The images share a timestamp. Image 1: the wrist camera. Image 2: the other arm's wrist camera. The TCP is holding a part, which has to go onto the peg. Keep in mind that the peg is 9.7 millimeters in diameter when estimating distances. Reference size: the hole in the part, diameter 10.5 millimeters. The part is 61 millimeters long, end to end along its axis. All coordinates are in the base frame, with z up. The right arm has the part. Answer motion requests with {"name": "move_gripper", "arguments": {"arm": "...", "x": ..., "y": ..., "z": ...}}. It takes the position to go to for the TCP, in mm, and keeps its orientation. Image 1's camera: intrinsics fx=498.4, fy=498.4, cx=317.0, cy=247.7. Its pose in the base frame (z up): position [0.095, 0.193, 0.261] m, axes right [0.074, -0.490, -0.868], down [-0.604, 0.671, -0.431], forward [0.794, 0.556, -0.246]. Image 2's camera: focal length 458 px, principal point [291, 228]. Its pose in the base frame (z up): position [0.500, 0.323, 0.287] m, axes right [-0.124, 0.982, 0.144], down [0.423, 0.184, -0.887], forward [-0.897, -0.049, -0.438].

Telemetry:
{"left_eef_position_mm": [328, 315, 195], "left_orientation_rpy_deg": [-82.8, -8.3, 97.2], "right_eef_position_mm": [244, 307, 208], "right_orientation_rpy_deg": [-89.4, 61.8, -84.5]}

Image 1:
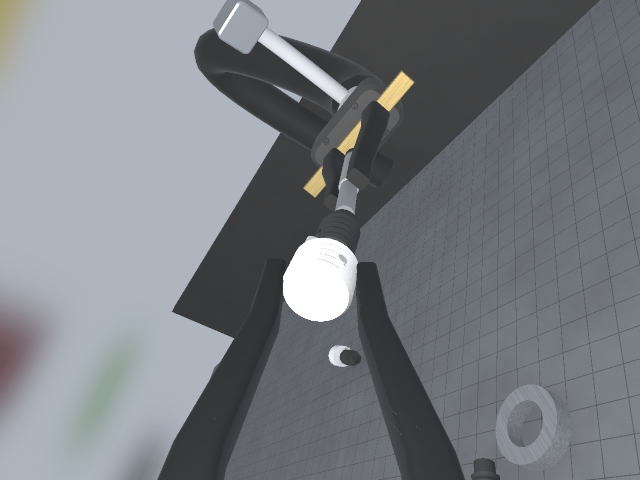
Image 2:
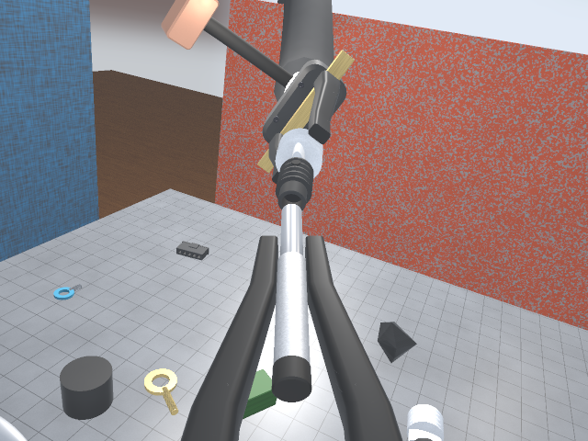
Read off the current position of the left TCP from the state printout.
[328, 315, 195]
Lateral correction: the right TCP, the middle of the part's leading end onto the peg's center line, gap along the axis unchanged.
{"name": "move_gripper", "arguments": {"arm": "right", "x": 244, "y": 307, "z": 208}}
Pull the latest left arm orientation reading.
[-82.8, -8.3, 97.2]
